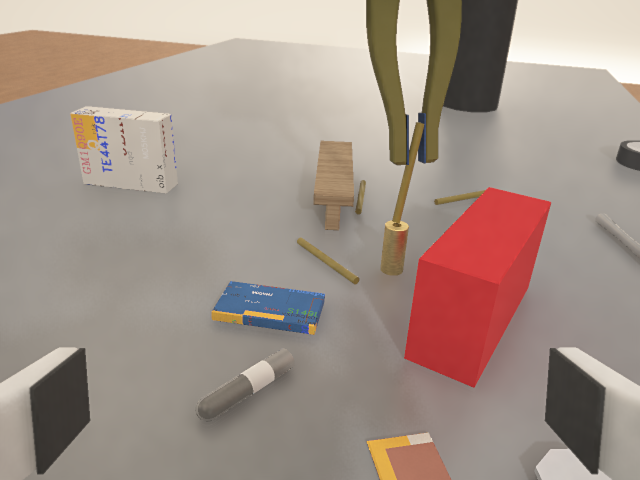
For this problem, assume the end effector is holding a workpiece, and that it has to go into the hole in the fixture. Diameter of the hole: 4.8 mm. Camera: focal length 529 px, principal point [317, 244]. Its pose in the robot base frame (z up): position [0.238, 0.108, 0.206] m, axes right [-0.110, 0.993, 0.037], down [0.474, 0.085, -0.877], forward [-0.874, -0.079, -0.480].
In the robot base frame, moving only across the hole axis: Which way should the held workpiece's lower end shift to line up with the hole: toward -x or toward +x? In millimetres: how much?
+x, 1.9 mm
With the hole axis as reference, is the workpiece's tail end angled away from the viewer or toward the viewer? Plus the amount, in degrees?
away, 9°
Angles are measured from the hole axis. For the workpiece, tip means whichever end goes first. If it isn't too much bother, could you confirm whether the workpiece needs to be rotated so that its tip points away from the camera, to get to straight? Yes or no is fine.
Yes
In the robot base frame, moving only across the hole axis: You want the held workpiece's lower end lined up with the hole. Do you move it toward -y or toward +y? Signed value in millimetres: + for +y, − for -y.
0.6
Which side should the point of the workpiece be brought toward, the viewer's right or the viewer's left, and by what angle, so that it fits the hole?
The viewer's right, 7°
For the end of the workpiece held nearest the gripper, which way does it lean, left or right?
right
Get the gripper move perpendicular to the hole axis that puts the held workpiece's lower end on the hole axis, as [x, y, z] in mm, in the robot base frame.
[1.9, 0.6, 0.0]
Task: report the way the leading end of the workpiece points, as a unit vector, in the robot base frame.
[0.14, -0.12, -0.98]
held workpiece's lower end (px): [396, 221]
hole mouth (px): [397, 225]
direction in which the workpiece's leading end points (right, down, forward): [-0.17, 0.92, 0.36]
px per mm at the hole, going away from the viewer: 0.8
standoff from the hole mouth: 1.2 mm
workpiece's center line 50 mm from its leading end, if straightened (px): [406, 133]
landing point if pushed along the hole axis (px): [395, 223]
